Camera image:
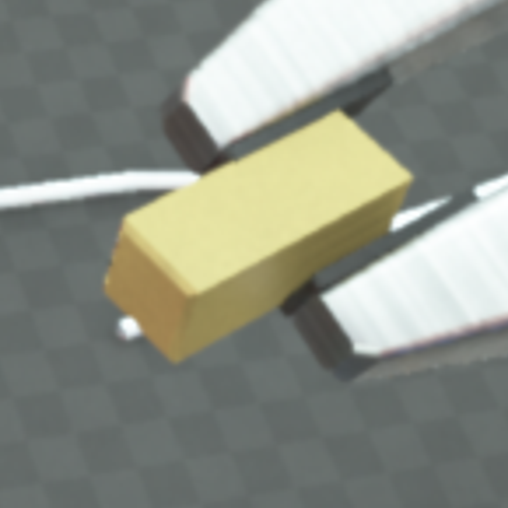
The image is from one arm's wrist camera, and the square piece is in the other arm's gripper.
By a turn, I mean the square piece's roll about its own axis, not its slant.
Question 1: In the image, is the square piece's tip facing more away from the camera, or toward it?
toward
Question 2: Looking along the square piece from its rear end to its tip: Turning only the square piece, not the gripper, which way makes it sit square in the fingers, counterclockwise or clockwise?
counterclockwise
